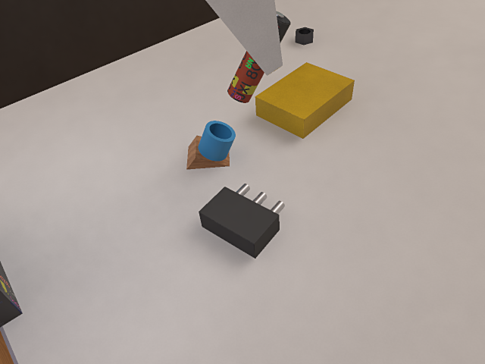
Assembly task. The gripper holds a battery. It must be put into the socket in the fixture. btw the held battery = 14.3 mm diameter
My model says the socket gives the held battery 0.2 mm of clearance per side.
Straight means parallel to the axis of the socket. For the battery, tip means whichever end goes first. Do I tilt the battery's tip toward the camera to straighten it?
No.
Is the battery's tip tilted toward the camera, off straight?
Yes.
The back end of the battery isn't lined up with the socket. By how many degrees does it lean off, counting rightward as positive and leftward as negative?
+4°
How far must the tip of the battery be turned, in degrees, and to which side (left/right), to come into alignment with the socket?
4 degrees, right
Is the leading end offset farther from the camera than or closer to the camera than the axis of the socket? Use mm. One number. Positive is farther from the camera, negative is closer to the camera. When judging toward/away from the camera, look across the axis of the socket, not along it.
1.2
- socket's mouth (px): x=220, y=131
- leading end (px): x=238, y=95
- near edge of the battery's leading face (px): x=236, y=101
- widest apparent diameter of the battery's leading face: 24 px
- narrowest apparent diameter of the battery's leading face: 11 px
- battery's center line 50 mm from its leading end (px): x=278, y=16
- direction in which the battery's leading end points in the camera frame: [-0.42, 0.68, 0.60]
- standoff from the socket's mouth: 27.4 mm
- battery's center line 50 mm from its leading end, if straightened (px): x=271, y=14
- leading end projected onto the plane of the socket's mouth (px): x=223, y=131
